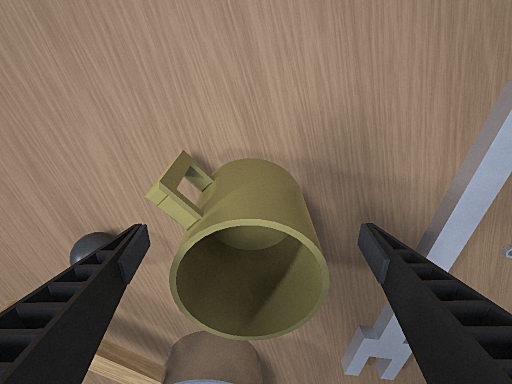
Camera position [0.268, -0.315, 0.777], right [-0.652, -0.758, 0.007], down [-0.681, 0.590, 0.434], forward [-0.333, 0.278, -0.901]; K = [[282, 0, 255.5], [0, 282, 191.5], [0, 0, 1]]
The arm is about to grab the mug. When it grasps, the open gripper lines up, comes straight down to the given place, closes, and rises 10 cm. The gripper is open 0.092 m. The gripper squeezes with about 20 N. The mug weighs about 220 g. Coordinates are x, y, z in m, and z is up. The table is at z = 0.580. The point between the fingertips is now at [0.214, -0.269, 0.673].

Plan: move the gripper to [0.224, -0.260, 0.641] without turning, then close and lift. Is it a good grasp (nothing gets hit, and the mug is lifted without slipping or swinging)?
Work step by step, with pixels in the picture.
Open fingertips: [144, 198] and [314, 198]
Their height above the table: 0.061 m
Way in: clear.
The fingers overlap it by 0.025 m from their tips.
Width at the pads: 0.073 m
Once gripped, the pads press on it head-on.
Weight: about 220 g
Center of mass: [244, 228], 0.035 m horizontally from the middle of where it's gripped
The pads can hold that.
Answer: Yes.

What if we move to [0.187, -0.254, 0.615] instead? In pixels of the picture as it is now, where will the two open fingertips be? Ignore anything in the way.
[195, 222] and [332, 221]

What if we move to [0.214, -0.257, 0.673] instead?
[132, 248] and [336, 247]

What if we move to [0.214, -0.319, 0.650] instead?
[235, 147] and [433, 146]

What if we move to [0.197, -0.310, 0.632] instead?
[246, 170] and [413, 170]
